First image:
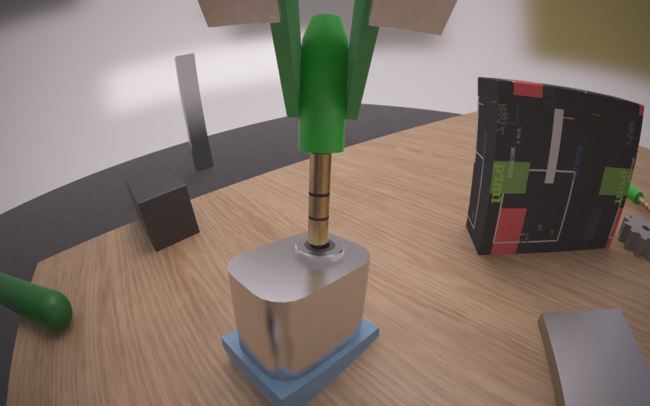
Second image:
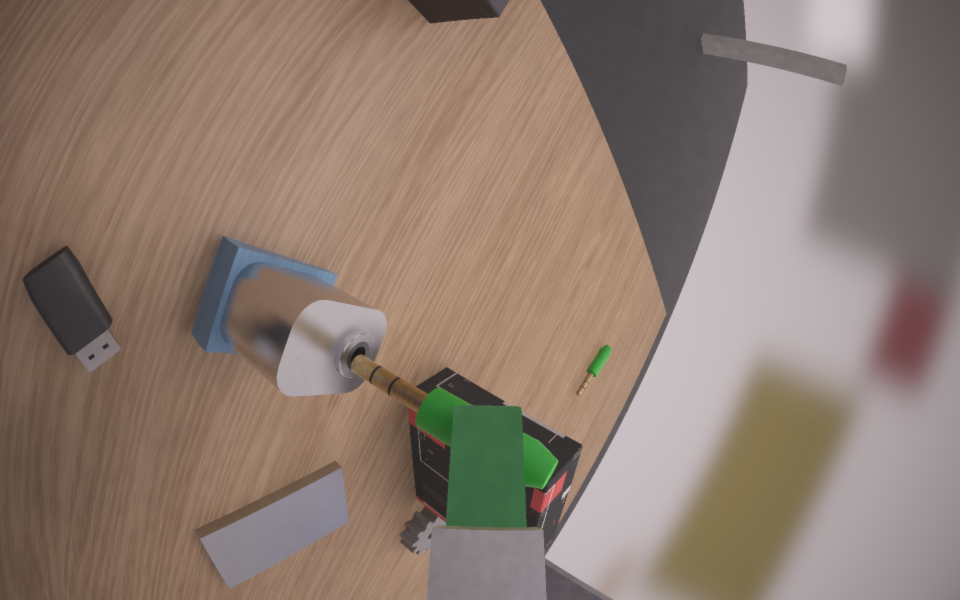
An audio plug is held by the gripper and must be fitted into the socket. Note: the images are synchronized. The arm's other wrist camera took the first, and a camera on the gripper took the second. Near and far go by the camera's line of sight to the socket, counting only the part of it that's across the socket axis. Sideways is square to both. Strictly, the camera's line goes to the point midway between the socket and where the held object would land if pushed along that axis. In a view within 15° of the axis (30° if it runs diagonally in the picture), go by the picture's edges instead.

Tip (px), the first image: (317, 243)
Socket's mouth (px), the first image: (319, 244)
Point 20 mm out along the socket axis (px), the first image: (321, 186)
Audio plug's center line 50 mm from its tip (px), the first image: (323, 80)
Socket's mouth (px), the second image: (358, 355)
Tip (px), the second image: (355, 362)
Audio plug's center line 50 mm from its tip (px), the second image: (489, 441)
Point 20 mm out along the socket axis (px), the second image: (405, 384)
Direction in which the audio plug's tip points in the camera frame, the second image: [-0.84, -0.37, 0.40]
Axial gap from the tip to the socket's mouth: 1.7 mm
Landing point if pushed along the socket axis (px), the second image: (352, 359)
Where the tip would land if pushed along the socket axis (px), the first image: (317, 248)

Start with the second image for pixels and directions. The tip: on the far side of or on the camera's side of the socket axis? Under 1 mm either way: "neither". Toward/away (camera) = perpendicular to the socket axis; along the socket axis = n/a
Camera's side
